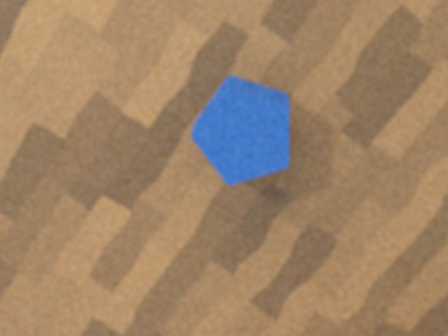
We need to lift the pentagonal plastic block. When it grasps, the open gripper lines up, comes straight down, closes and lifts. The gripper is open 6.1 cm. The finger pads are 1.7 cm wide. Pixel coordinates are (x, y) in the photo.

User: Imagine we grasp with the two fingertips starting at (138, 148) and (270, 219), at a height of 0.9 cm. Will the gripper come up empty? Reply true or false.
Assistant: true
